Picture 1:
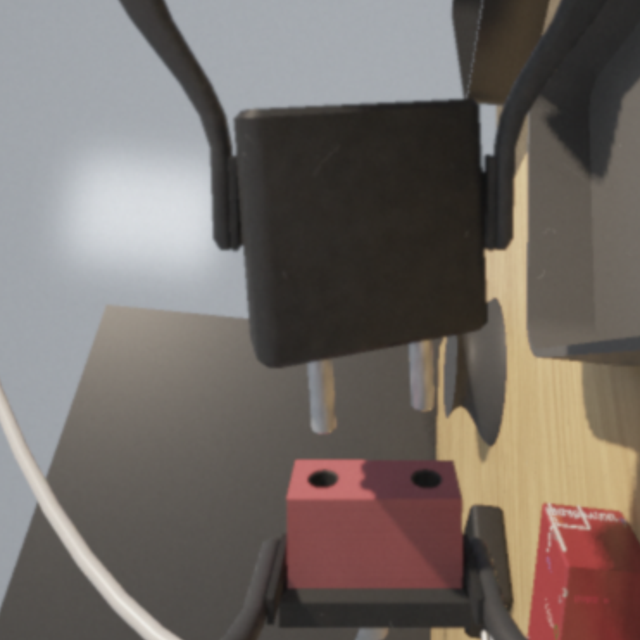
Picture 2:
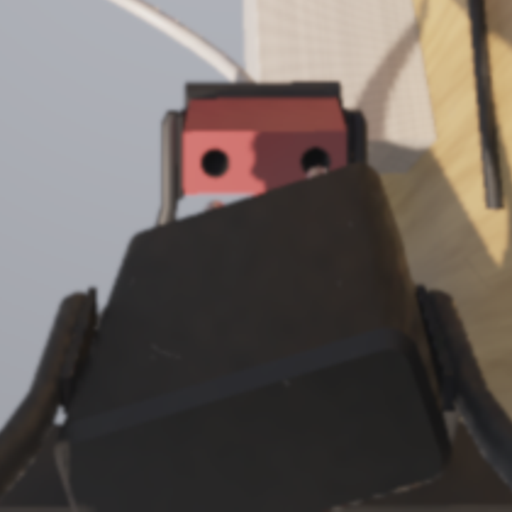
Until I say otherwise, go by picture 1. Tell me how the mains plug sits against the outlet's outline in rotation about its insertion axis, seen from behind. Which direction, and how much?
Counterclockwise, 18 degrees
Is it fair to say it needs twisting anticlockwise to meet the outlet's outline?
No
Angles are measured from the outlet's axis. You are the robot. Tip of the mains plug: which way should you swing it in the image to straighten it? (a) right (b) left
b
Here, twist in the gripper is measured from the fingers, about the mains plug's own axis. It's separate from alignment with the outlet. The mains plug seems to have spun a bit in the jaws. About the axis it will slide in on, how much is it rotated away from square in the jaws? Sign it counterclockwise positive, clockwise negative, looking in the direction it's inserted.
18°
